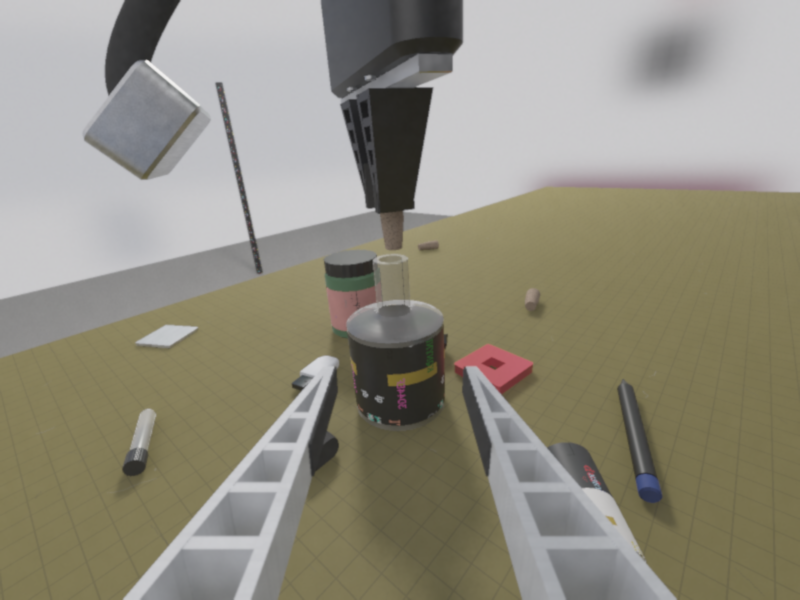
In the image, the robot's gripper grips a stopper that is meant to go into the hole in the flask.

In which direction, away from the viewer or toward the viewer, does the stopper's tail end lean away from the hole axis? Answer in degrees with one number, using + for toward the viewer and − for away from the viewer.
2

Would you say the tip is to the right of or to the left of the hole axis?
Right

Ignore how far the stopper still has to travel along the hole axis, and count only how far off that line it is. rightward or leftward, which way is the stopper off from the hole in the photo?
rightward
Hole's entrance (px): (390, 258)
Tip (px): (393, 247)
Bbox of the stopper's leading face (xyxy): [385, 245, 402, 250]
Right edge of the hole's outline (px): (402, 258)
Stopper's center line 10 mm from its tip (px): (392, 230)
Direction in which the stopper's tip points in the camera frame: [0.05, 0.91, 0.41]
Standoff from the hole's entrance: 6.0 mm
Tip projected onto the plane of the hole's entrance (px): (394, 258)
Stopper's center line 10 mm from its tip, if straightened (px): (392, 230)
